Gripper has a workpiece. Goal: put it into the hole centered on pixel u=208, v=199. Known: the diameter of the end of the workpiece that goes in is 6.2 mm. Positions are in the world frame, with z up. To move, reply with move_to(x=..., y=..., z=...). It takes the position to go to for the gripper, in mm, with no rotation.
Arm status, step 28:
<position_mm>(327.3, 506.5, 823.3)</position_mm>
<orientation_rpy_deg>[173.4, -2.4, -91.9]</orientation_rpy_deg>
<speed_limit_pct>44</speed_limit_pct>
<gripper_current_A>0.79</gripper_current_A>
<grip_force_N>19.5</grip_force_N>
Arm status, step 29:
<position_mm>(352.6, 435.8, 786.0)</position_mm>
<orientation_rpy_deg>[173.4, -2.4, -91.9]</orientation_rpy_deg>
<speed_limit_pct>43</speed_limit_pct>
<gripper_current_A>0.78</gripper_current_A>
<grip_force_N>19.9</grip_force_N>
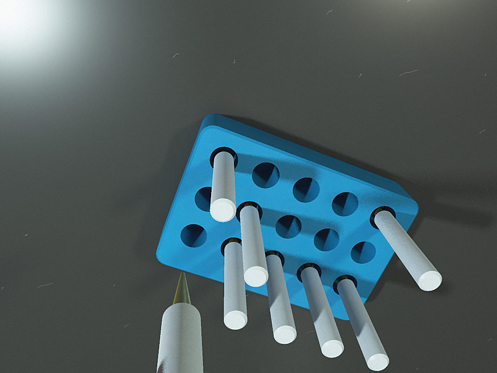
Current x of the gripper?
352.6 mm
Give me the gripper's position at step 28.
(327.3, 506.5, 823.3)
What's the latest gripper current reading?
0.78 A
